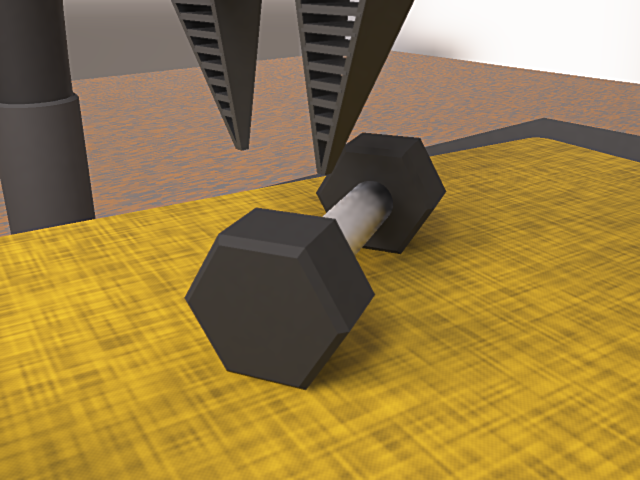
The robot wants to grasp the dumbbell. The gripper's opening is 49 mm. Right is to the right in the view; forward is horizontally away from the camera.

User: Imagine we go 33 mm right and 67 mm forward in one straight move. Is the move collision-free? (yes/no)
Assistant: yes
